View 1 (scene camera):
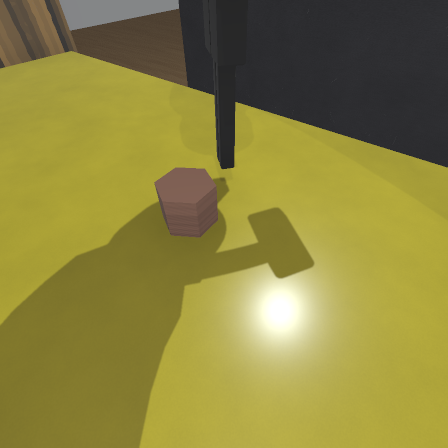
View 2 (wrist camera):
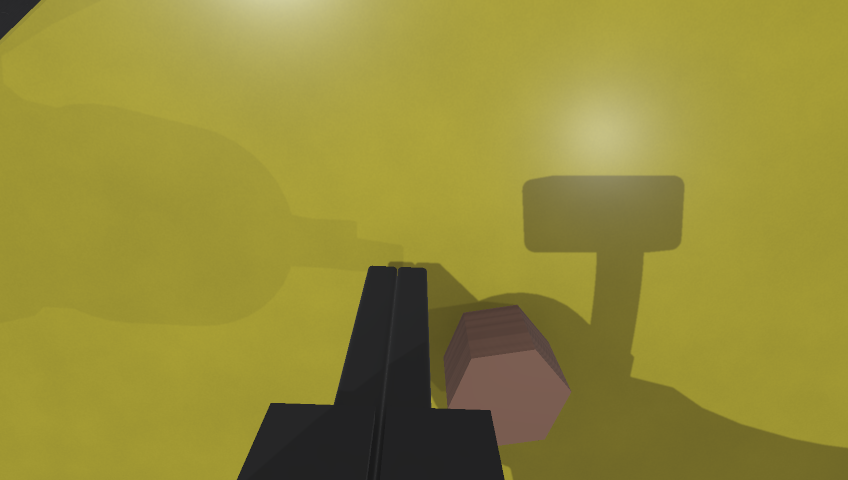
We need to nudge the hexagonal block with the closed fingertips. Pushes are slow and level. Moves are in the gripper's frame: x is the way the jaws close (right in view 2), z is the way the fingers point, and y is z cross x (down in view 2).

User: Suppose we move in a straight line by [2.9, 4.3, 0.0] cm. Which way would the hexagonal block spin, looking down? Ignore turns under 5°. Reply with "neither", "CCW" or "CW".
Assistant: CCW

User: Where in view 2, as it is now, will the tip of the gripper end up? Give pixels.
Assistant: [473, 391]

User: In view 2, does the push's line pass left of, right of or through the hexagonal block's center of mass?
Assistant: Left of it
